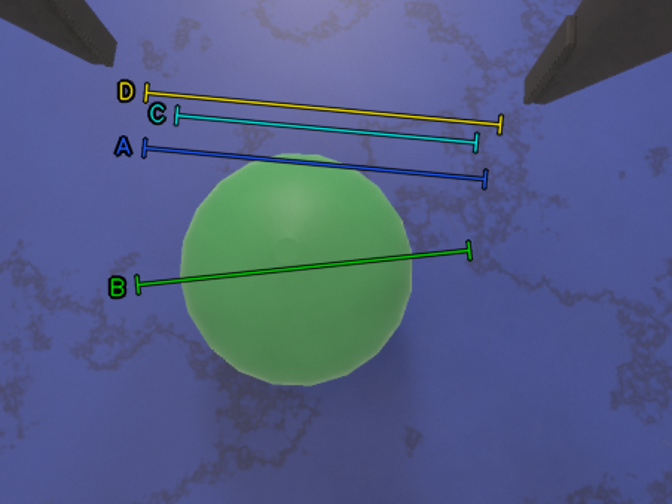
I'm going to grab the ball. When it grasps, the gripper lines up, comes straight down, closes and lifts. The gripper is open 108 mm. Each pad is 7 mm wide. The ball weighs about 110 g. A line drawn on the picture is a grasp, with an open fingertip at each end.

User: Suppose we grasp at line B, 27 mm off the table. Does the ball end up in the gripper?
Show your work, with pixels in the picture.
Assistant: Open fingertips: (137, 284) and (469, 250)
Way in: clear.
The fingers overlap it by 43 mm from their tips.
Width at the pads: 70 mm
Once gripped, the pads press on it head-on.
Weight: about 110 g
Center of mass: (298, 268), 1 mm horizontally from the middle of where it's gripped
The pads can hold that.
Answer: Yes.
